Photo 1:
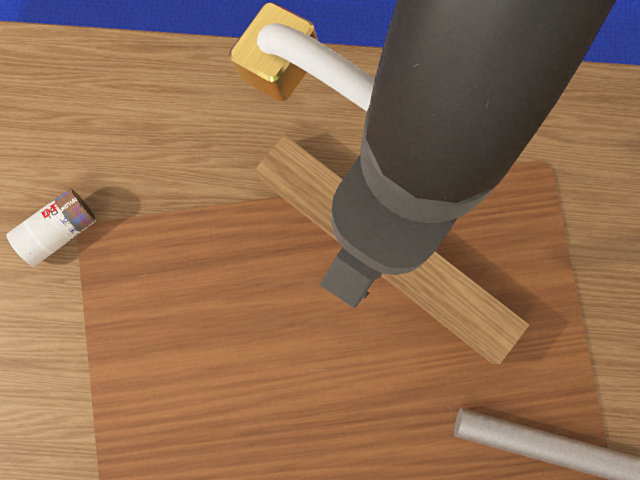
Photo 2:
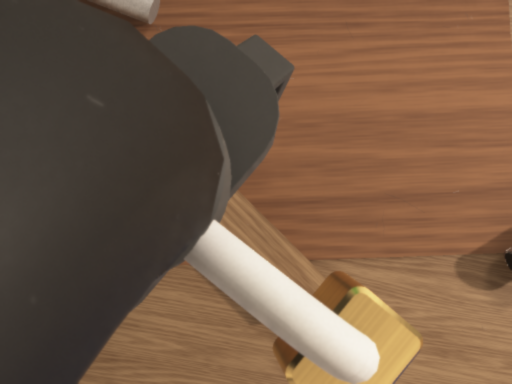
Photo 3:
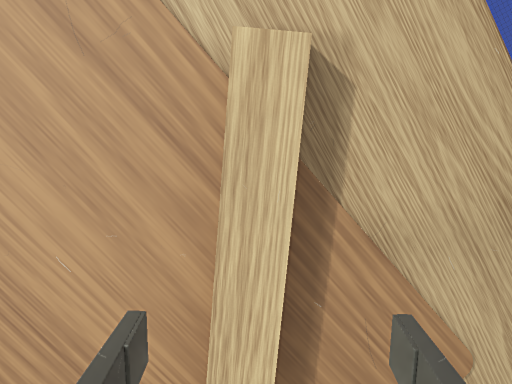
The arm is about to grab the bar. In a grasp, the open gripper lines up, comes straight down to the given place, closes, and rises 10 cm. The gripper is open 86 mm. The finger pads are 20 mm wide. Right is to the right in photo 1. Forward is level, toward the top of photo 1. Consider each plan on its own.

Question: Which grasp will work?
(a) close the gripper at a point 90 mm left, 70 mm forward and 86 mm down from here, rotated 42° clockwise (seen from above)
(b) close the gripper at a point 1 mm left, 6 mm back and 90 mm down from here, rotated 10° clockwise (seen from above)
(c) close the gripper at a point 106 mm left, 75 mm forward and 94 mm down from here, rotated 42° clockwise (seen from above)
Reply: (b)

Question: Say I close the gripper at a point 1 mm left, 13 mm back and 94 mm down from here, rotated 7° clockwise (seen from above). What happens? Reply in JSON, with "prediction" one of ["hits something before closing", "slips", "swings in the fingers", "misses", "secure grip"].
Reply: {"prediction": "secure grip"}

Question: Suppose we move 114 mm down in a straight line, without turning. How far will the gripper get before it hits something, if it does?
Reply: About 107 mm

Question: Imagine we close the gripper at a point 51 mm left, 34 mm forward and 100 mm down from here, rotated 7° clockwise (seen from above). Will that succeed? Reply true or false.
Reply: true

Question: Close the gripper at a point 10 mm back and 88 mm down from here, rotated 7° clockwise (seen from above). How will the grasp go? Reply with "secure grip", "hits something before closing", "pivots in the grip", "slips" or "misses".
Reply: secure grip

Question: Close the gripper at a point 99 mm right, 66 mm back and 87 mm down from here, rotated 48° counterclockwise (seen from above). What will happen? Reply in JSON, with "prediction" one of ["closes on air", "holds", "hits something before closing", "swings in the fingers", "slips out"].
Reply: {"prediction": "slips out"}

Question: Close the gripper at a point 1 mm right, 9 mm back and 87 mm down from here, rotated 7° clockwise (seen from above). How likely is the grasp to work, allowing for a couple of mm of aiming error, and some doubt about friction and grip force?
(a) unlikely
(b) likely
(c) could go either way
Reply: b

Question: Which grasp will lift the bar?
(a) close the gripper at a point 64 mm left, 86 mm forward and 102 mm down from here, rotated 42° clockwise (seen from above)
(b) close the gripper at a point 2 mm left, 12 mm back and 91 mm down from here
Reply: (b)
